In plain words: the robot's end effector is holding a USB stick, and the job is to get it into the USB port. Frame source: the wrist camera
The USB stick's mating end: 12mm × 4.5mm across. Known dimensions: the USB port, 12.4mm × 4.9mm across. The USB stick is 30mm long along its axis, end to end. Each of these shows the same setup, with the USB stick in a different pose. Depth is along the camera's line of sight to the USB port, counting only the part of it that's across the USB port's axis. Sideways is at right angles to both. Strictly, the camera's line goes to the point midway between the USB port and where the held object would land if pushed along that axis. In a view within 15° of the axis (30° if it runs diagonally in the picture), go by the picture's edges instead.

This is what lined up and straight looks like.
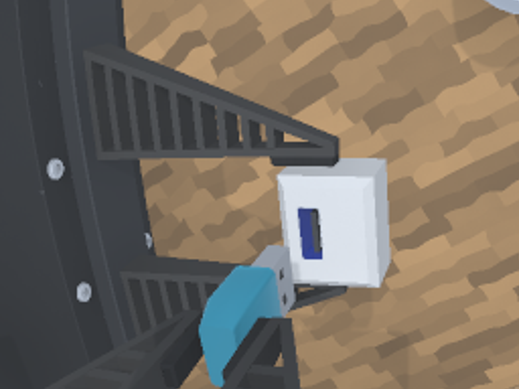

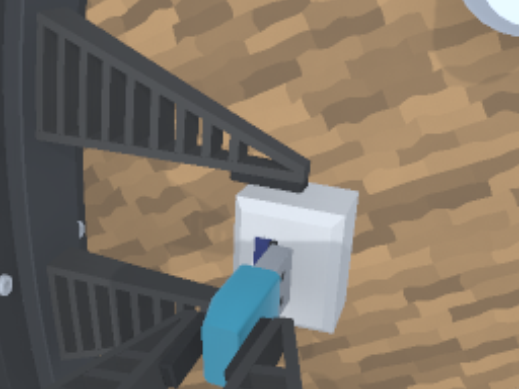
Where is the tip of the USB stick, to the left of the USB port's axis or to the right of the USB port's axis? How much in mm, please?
3.3 mm right
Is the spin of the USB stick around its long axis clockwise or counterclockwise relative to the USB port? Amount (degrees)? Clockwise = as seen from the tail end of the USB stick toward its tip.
0°
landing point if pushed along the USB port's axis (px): (281, 272)
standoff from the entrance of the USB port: 0.3 mm

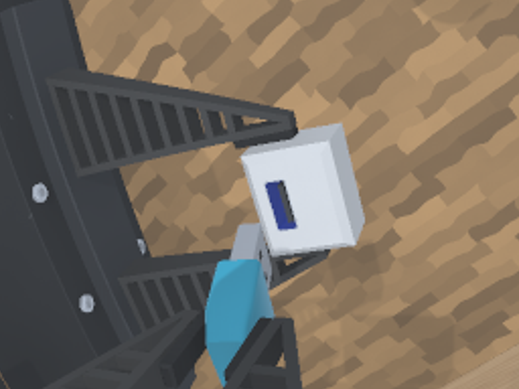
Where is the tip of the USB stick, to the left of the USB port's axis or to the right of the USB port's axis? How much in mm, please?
3.4 mm right
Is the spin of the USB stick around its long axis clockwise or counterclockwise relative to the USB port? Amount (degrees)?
9° clockwise
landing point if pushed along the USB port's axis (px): (292, 192)
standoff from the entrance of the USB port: 27.0 mm
